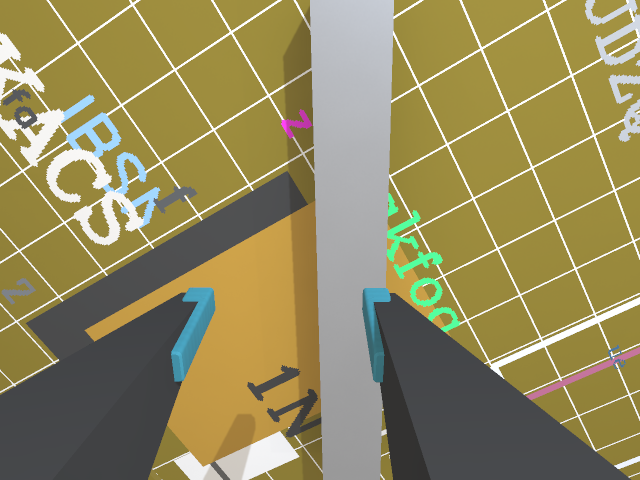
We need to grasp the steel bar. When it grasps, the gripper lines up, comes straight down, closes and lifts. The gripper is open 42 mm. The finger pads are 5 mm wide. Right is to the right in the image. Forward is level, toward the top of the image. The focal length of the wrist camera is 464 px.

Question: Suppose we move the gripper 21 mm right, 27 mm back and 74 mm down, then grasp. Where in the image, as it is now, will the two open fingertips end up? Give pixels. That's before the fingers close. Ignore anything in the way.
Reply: (301, 277) and (394, 277)

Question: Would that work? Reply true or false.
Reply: true
